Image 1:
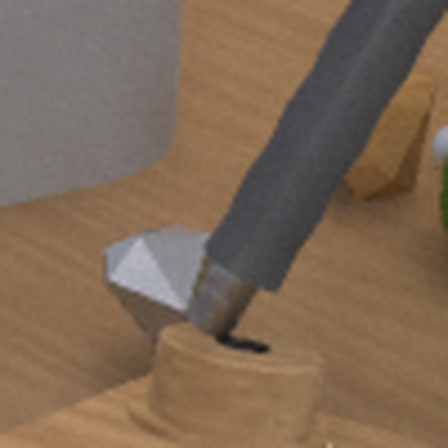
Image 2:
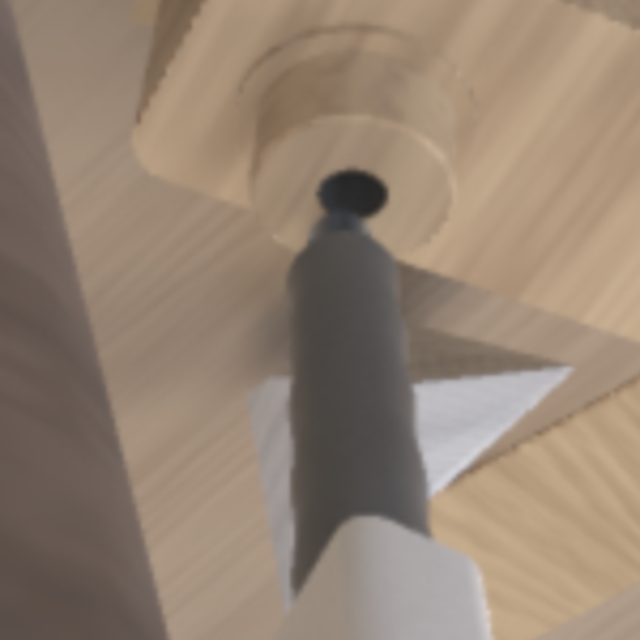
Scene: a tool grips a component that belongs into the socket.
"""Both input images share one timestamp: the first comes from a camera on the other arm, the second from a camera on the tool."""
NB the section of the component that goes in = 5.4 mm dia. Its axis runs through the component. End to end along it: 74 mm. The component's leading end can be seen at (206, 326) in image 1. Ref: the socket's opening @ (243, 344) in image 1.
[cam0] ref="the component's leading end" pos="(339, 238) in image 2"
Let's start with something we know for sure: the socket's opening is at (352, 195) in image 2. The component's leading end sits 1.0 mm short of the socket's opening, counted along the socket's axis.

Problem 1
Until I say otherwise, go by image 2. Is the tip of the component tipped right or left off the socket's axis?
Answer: left

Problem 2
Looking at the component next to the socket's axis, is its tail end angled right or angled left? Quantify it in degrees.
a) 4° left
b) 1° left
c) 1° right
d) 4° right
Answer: d

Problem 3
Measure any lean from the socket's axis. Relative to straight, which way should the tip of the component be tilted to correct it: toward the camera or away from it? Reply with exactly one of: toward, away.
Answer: toward

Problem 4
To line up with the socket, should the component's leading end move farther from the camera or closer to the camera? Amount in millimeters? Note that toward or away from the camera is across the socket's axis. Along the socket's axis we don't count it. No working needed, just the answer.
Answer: closer, 4.2 mm

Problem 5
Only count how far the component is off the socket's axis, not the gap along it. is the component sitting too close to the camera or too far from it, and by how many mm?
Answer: too far from the camera, 4.2 mm
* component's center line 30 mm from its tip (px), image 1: (353, 79)
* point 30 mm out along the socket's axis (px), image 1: (298, 61)
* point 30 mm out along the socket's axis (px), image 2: (339, 519)
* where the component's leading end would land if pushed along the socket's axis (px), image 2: (339, 229)
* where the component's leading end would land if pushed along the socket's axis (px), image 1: (204, 335)
